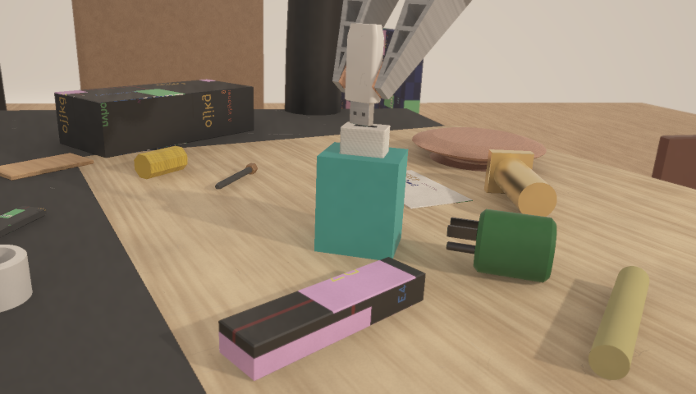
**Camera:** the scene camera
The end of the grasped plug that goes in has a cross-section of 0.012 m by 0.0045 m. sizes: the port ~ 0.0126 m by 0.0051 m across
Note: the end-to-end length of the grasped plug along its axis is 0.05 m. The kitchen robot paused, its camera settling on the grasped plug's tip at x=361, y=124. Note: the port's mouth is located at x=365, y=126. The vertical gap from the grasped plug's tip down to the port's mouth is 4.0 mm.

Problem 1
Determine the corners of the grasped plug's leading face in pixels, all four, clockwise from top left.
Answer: x=349, y=123, x=354, y=122, x=373, y=125, x=368, y=126
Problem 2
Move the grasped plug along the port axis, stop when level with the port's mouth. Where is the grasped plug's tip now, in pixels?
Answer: x=360, y=131
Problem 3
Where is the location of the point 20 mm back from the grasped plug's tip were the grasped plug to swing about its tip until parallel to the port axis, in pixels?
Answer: x=363, y=85
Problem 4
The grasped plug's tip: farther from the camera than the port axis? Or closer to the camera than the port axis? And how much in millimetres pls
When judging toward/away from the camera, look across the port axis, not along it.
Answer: Unclear from this view: somewhere between 24 mm closer and 12 mm closer. A closer look or another angle would help.
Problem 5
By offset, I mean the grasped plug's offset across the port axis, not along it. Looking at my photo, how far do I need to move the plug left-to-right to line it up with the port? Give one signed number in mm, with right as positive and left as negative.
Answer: +3 mm
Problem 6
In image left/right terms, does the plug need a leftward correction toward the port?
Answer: No
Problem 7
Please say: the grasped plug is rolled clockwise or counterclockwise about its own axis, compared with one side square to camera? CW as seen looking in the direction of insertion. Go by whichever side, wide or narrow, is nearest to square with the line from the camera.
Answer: Clockwise
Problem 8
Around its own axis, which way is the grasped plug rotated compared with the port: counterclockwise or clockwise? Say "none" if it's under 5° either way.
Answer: Clockwise
